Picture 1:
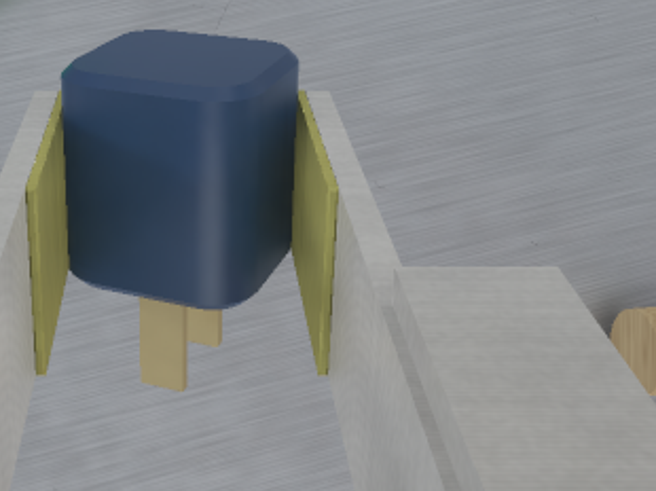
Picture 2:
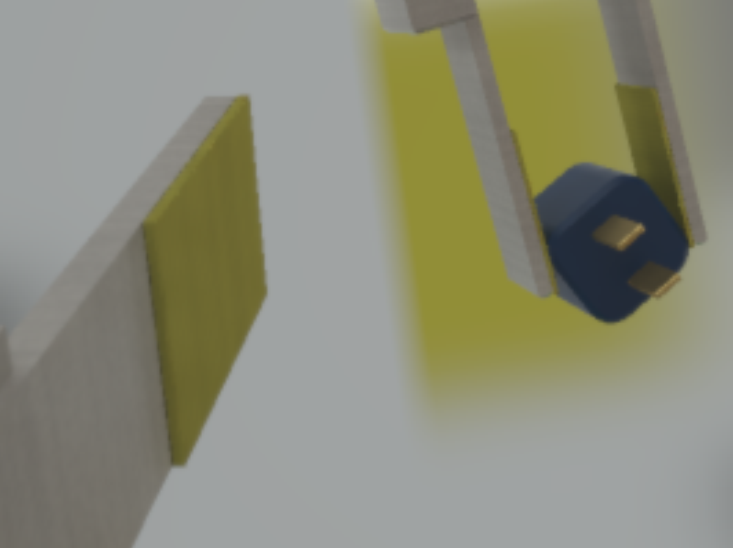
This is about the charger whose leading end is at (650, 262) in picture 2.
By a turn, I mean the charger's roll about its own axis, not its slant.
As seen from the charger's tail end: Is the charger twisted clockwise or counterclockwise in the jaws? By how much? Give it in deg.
clockwise, 23 degrees
